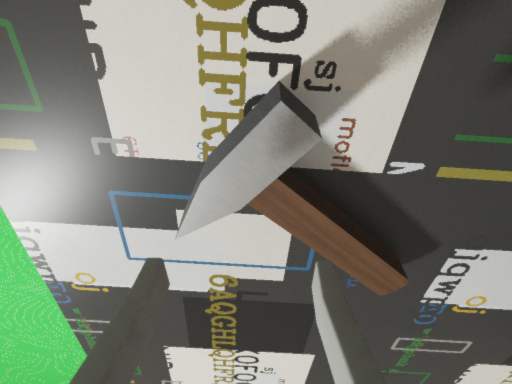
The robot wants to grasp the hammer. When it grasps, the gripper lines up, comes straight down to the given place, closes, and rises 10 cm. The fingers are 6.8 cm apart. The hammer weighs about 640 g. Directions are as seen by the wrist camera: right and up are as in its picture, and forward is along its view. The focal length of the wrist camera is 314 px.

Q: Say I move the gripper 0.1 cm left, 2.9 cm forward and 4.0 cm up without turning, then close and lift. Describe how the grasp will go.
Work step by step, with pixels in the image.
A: Open fingertips: (179, 186) and (301, 188)
Their height above the table: 3.2 cm
Way in: clear.
Between the pads: nothing. They close 0.3 cm short of it.
Answer: The fingers miss it, and close on air.

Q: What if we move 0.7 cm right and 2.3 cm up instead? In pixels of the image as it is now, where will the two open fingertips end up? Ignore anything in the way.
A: (182, 221) and (329, 224)

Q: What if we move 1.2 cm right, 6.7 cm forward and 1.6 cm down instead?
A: (213, 269) and (313, 272)

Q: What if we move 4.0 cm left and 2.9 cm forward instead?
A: (110, 258) and (231, 261)

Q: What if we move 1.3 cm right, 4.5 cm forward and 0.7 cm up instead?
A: (208, 242) and (320, 244)
